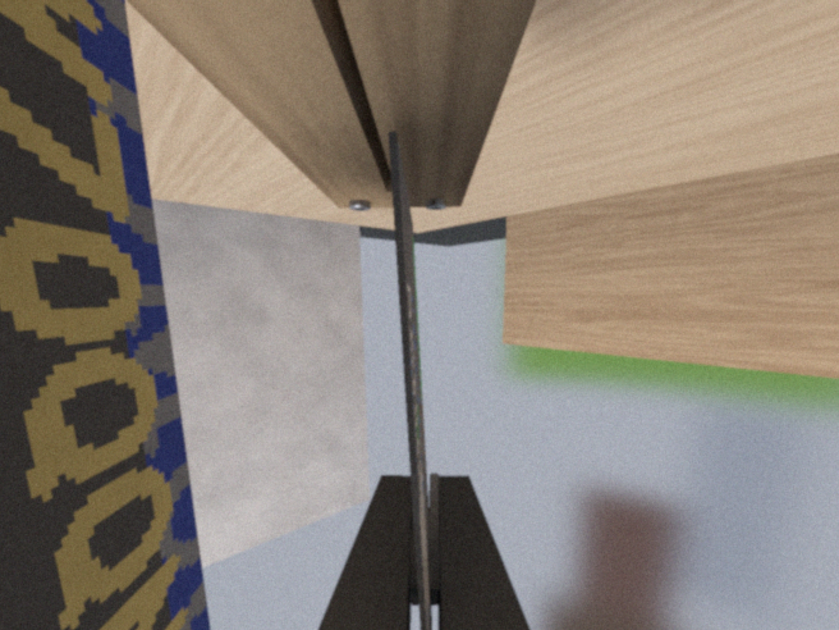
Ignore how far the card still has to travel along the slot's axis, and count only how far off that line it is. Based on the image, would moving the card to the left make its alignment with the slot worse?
No
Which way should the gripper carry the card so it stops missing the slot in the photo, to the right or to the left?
It should carry it to the left.
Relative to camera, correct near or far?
Near
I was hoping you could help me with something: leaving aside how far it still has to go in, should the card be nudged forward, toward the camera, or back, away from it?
forward
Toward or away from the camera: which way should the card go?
Toward the camera
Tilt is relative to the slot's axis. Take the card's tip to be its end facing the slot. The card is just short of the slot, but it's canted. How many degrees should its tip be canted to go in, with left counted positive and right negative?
-3°
